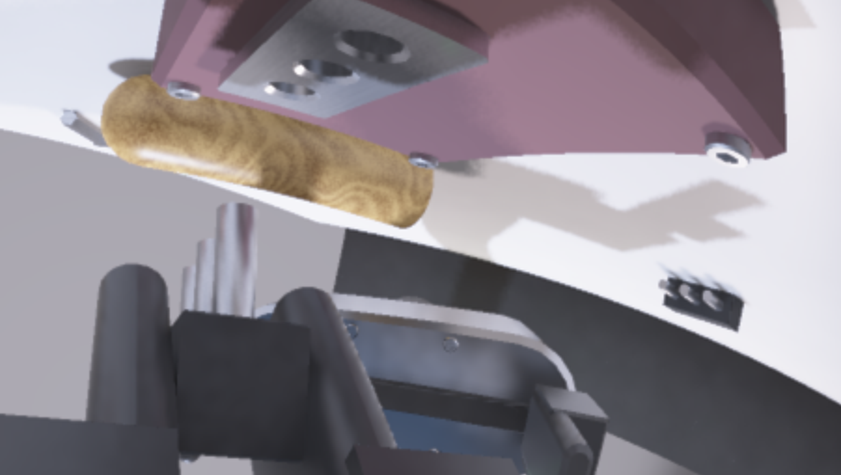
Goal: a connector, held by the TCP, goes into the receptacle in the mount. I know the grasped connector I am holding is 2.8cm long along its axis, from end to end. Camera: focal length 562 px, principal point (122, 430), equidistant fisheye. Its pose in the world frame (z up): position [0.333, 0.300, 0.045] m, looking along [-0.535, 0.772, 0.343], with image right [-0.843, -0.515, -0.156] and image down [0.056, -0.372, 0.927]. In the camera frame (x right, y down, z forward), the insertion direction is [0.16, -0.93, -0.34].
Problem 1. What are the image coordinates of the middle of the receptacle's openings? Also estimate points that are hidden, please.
(325, 72)
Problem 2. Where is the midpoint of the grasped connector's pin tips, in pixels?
(214, 245)
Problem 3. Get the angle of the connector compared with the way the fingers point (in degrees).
43
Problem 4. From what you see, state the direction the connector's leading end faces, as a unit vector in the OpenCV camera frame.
[0.08, -1.00, 0.01]
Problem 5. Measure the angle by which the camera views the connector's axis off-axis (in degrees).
70
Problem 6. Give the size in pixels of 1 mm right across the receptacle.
8.3
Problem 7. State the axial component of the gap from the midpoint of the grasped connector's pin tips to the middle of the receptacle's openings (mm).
24.2
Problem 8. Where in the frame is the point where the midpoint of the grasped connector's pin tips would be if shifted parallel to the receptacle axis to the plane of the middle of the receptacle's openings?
(243, 74)
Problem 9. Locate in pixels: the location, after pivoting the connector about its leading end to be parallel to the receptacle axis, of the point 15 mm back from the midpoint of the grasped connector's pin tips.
(194, 352)
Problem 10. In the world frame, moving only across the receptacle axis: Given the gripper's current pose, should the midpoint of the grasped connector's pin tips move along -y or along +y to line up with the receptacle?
-y
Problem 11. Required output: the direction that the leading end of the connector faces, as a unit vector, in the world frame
[-0.13, 0.34, -0.93]
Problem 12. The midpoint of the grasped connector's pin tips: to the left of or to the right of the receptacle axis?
Left
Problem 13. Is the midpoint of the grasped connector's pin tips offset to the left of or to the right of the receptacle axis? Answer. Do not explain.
Left
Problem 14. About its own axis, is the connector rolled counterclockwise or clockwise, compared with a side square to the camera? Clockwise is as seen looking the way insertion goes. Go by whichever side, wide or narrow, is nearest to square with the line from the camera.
Clockwise
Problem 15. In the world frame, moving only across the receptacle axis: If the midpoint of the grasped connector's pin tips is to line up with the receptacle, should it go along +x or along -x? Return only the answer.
-x
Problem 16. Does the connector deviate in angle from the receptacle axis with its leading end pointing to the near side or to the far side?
Far side
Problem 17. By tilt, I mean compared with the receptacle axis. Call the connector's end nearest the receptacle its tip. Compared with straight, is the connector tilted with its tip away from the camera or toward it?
It's tilted with its tip away from the camera.
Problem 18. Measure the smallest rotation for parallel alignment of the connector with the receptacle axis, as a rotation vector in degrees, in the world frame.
[-20, -8, 0]
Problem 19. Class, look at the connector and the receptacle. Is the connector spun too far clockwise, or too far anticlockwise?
anticlockwise
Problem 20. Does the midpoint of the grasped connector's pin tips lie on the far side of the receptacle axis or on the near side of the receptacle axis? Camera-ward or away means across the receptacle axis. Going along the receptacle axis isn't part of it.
Far side
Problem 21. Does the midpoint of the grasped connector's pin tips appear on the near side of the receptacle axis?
No
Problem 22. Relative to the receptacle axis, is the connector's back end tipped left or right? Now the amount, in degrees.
8° right
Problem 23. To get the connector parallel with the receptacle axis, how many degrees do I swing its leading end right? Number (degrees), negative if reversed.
8
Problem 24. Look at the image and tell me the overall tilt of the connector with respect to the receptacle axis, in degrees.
21
